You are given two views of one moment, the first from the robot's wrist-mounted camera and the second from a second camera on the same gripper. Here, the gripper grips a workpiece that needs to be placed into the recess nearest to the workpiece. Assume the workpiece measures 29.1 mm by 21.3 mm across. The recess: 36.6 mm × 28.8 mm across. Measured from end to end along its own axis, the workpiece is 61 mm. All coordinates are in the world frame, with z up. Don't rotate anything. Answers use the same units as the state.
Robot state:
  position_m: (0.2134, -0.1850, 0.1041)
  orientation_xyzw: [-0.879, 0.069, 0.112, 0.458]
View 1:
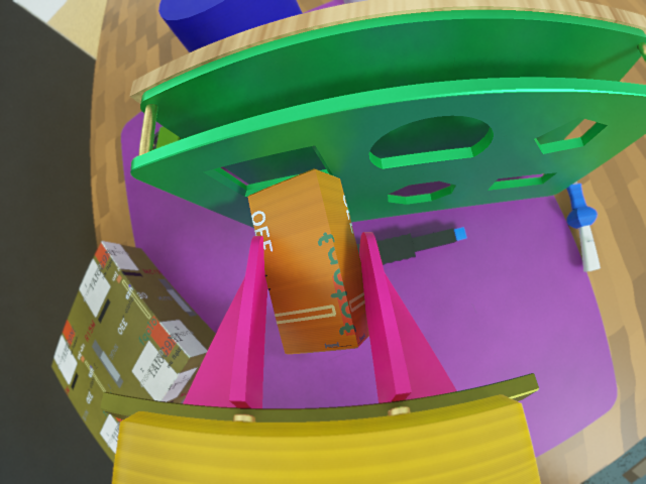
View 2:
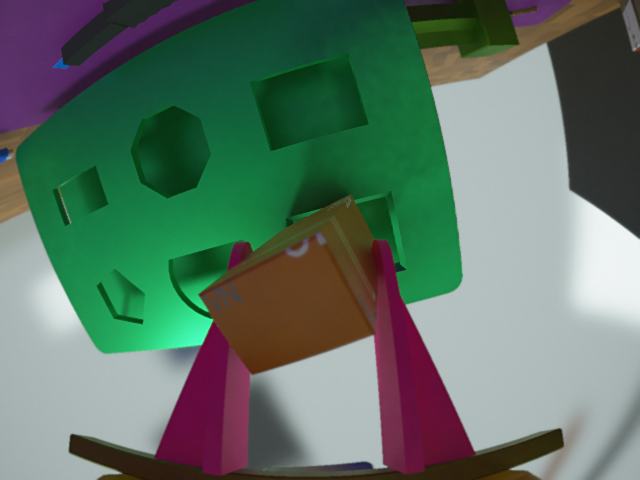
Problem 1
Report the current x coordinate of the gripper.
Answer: 0.2134 m

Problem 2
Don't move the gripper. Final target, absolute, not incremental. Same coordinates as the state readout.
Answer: (0.2134, -0.1850, 0.1041)
